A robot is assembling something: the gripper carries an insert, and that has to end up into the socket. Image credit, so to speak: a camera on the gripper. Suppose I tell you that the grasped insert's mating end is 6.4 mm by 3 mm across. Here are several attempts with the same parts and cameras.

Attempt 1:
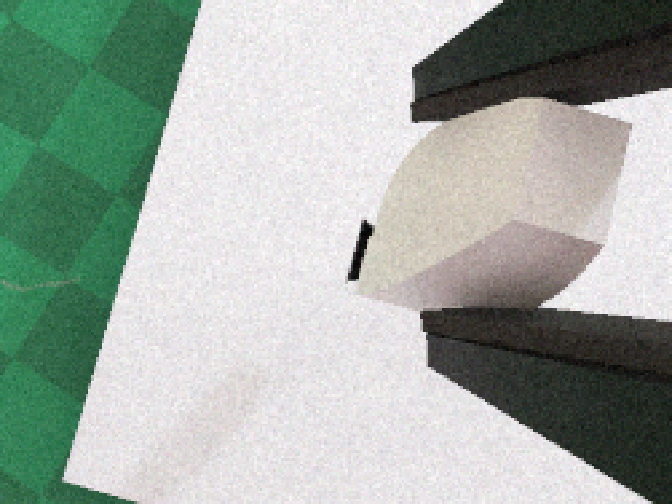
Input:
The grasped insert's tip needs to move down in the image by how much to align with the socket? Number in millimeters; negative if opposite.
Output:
-2.3
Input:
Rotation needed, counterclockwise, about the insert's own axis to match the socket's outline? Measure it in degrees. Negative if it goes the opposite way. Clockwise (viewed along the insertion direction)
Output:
0
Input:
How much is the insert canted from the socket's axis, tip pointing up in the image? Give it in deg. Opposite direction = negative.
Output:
-2
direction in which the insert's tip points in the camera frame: [-0.05, 0.18, 0.98]
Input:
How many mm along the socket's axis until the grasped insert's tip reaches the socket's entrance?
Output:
Hard to tell when looking along the axis: probably 6 to 21 mm. A look from the side would help.

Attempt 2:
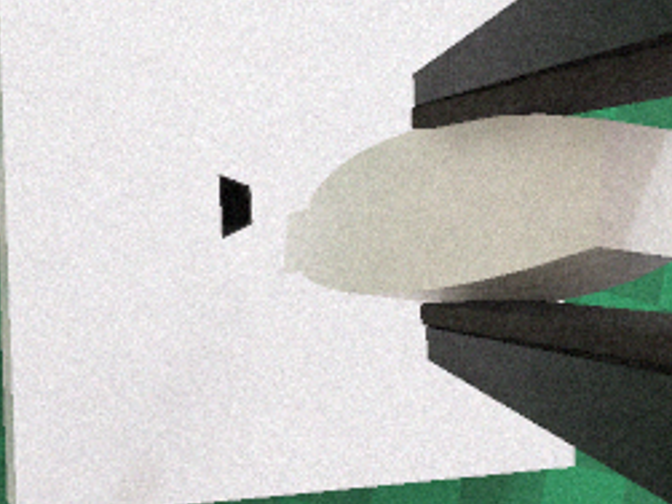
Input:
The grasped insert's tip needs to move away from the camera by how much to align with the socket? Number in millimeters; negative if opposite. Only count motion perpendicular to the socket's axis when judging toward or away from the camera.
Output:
-2.3
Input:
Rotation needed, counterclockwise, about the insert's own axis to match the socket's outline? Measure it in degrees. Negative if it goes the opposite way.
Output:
10
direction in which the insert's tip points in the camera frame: [-0.24, 0.12, 0.96]
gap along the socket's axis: 13.8 mm

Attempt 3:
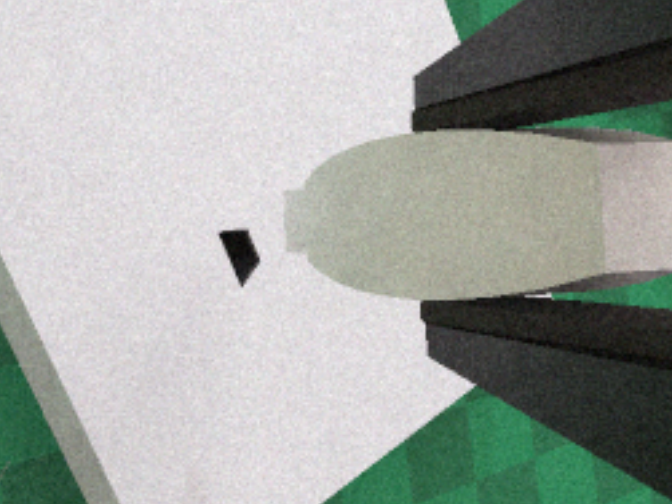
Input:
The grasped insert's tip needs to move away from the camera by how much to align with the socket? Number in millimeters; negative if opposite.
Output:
3.9
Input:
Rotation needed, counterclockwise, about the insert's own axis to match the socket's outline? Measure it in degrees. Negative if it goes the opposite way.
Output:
25
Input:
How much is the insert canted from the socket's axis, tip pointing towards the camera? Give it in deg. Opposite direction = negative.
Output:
-16
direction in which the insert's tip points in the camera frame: [-0.24, 0.06, 0.97]
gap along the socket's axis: 16.0 mm

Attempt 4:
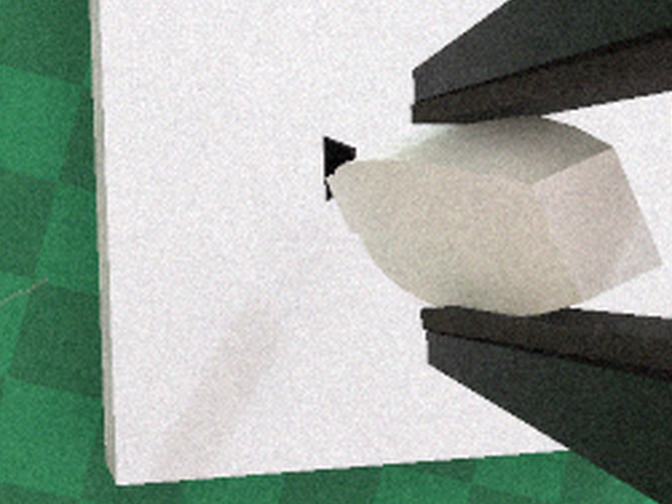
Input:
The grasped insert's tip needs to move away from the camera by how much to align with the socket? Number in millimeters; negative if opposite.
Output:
1.5
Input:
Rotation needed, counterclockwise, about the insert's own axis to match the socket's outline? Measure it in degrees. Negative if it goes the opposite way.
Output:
-22
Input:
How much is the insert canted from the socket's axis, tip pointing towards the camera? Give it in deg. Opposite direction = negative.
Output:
-4
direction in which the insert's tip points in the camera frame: [-0.11, 0.01, 0.99]
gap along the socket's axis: 7.3 mm

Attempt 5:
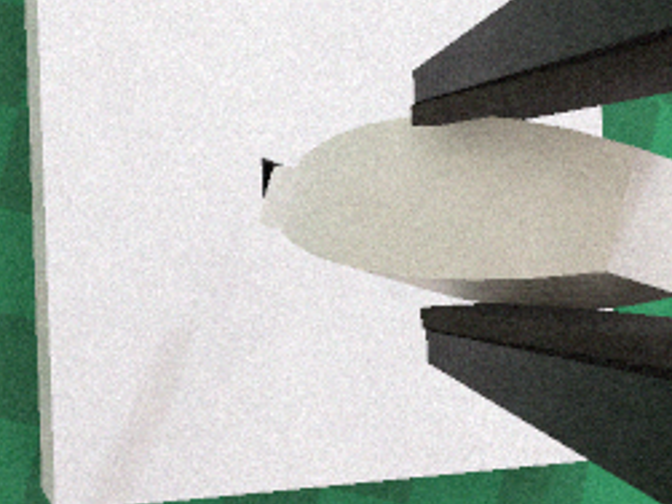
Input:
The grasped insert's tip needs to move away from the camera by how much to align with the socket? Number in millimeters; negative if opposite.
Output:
3.3
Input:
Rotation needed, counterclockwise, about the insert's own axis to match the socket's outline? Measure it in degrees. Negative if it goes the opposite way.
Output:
18
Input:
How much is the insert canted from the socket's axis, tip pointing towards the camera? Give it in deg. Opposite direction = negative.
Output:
3
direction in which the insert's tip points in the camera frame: [-0.29, 0.01, 0.96]
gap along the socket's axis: 8.8 mm

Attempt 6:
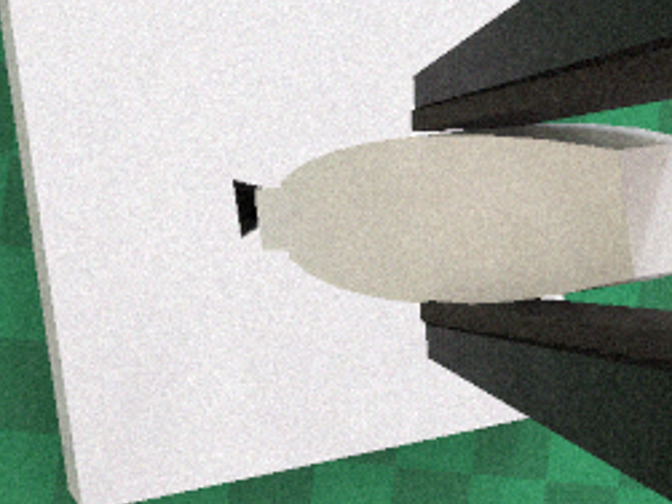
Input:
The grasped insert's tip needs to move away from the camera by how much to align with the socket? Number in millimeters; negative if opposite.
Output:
5.5
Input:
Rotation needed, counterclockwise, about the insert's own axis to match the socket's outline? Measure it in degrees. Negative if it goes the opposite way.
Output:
2
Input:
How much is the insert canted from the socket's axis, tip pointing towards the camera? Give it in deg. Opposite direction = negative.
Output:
4
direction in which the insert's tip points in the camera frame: [-0.31, 0.05, 0.95]
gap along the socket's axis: 25.6 mm

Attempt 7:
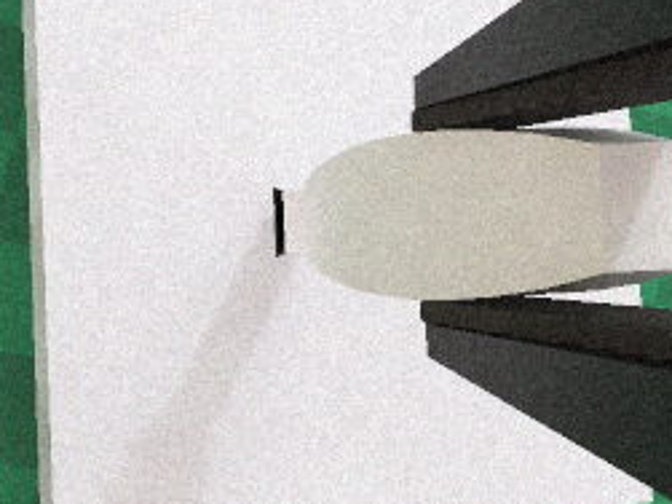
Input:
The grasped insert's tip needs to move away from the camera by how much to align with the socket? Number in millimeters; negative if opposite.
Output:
0.0
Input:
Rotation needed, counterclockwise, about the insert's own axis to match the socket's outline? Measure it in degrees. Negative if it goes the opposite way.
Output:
0
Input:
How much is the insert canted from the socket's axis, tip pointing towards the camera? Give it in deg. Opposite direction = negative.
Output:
0
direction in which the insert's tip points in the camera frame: [-0.24, 0.06, 0.97]
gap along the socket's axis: 1.0 mm

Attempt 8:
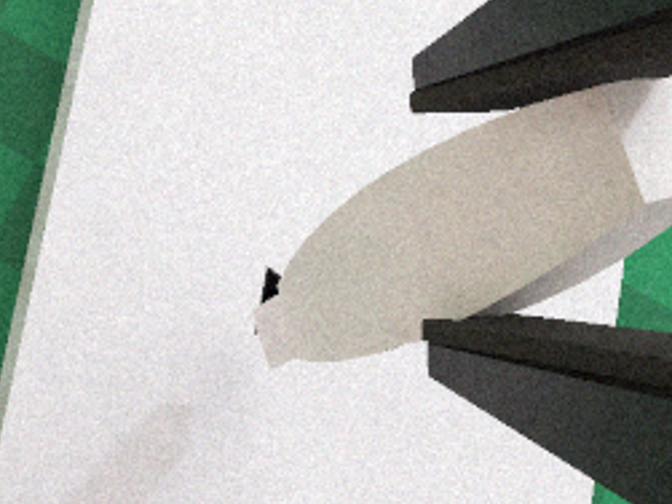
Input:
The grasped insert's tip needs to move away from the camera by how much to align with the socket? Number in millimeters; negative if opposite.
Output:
2.5
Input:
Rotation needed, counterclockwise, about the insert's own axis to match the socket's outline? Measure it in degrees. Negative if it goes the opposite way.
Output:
-25
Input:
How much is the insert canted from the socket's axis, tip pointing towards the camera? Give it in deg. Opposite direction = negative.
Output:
3
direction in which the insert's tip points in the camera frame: [-0.31, 0.31, 0.90]
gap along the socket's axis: 6.0 mm
